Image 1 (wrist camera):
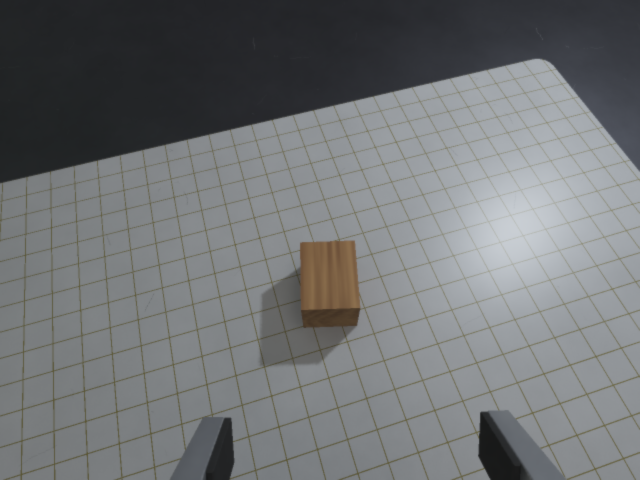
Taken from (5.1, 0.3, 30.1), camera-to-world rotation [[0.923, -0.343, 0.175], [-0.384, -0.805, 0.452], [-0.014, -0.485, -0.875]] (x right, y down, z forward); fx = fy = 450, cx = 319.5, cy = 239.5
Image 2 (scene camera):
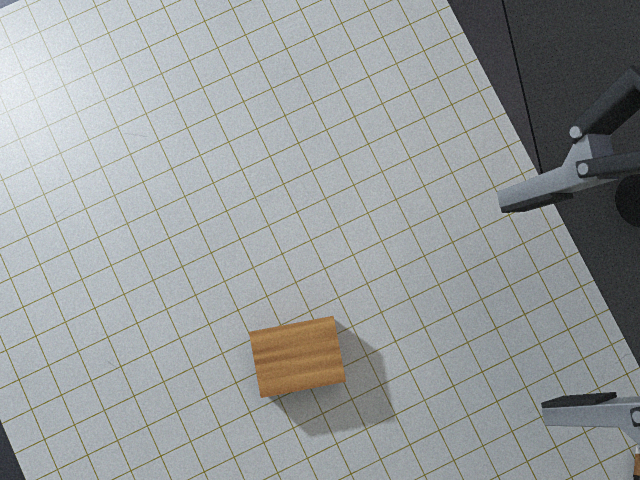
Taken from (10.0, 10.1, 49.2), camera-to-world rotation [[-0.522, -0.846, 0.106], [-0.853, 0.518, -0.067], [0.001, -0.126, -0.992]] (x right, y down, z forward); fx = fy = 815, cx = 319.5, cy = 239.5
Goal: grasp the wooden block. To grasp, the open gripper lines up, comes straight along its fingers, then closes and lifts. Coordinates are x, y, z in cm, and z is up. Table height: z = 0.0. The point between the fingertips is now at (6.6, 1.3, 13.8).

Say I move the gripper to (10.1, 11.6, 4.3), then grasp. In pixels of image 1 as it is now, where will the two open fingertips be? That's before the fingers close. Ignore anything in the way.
(263, 268) and (393, 265)

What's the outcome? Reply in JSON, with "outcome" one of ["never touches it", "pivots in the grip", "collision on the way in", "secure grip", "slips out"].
{"outcome": "never touches it"}
